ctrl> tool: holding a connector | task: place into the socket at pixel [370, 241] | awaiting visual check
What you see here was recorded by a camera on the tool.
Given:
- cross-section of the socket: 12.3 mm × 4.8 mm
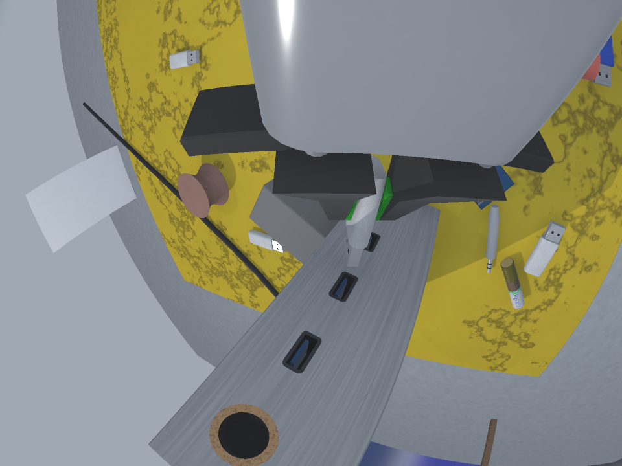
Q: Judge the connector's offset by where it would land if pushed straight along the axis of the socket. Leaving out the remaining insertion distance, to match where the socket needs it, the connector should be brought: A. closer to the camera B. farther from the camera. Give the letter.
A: B
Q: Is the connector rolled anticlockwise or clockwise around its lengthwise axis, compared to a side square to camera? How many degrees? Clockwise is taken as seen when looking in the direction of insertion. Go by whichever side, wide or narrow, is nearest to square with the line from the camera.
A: 17° anticlockwise
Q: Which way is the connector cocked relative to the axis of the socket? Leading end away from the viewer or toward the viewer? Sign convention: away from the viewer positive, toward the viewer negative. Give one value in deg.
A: 5
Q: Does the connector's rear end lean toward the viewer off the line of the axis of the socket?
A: yes
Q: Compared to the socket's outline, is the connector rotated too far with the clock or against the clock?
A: against
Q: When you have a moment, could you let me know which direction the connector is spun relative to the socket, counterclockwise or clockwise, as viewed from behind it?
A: Counterclockwise
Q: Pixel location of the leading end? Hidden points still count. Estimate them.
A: x=350, y=255
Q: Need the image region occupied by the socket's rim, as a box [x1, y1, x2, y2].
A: [361, 232, 378, 250]
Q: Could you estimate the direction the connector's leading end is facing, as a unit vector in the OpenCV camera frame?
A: [-0.06, 0.72, 0.69]
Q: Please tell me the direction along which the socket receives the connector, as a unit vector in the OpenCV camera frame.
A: [-0.10, 0.77, 0.63]
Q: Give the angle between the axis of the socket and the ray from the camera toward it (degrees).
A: 52
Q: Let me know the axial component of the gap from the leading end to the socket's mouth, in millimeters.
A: 4.7
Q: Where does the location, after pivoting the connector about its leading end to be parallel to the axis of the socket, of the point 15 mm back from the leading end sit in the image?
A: x=358, y=226
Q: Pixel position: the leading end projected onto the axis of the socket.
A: x=372, y=233
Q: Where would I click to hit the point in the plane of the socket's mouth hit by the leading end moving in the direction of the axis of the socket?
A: x=348, y=263
